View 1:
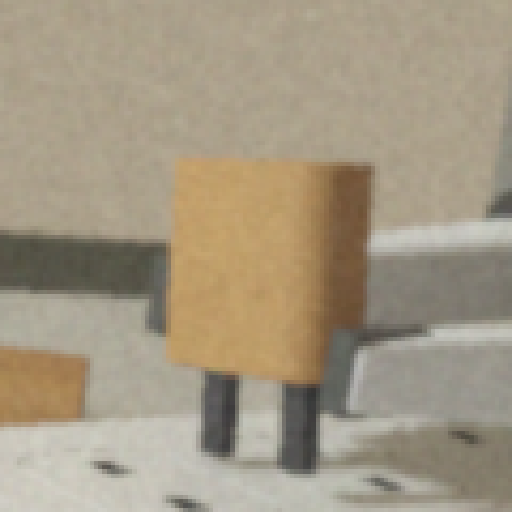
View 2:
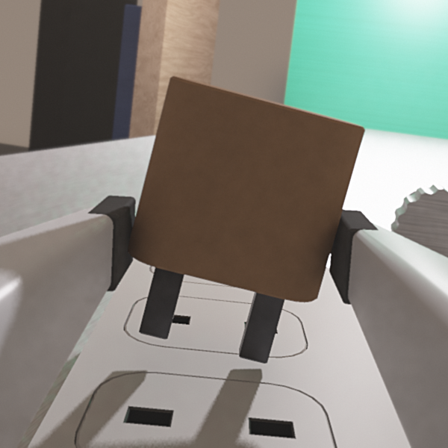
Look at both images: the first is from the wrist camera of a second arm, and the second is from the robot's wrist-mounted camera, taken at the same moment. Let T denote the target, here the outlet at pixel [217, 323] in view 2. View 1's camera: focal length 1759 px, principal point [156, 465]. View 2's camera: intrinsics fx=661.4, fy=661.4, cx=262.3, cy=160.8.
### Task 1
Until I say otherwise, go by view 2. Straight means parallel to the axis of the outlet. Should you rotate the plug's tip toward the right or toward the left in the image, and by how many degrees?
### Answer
Toward the right, 8°
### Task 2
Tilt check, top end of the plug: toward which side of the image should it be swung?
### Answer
Left
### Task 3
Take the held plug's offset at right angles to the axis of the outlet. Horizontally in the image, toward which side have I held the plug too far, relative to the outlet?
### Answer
The left.
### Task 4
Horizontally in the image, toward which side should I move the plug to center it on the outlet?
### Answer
The right.
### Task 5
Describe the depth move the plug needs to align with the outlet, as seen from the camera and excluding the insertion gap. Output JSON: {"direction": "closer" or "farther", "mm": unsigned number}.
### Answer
{"direction": "farther", "mm": 22.7}
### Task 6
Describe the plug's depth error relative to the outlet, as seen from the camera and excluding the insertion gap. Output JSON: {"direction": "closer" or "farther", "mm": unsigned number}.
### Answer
{"direction": "closer", "mm": 22.7}
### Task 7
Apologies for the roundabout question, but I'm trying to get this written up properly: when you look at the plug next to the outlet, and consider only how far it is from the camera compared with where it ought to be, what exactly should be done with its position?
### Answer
Move it farther from the camera
